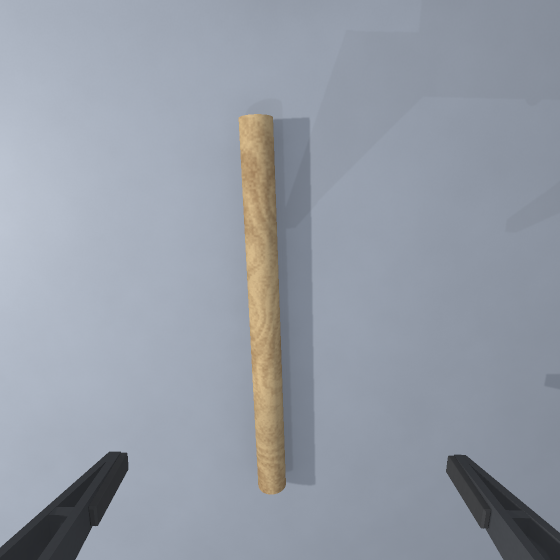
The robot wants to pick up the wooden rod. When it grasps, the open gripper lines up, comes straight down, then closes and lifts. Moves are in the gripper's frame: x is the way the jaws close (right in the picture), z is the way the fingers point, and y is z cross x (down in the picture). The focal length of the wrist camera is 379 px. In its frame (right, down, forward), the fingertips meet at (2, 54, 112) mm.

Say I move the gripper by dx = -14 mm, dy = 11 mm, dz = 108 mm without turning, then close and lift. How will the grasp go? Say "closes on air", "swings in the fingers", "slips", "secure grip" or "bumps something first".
secure grip

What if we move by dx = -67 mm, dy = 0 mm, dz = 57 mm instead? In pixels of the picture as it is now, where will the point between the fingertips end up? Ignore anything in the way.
(130, 371)

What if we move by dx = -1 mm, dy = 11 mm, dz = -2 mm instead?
(283, 497)

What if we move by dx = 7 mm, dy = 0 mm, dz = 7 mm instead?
(311, 446)

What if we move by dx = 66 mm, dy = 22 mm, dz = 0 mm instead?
(500, 524)

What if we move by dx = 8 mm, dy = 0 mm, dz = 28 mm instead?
(306, 409)

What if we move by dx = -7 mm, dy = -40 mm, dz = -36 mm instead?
(259, 405)

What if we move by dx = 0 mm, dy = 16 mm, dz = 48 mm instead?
(283, 418)
